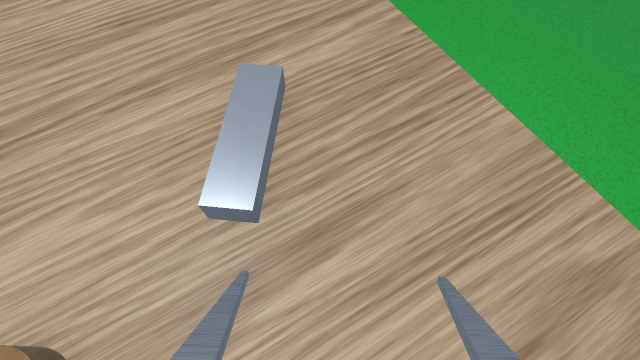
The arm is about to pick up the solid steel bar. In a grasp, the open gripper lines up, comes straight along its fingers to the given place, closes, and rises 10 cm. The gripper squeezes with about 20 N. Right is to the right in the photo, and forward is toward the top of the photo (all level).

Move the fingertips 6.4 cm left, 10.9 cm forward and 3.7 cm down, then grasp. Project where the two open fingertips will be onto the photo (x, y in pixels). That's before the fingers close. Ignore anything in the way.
(187, 136) and (312, 139)

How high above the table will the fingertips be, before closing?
0.9 cm

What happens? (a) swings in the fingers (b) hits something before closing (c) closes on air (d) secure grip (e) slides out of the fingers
d

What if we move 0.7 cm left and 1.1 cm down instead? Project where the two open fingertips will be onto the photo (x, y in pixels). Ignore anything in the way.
(239, 278) and (418, 283)
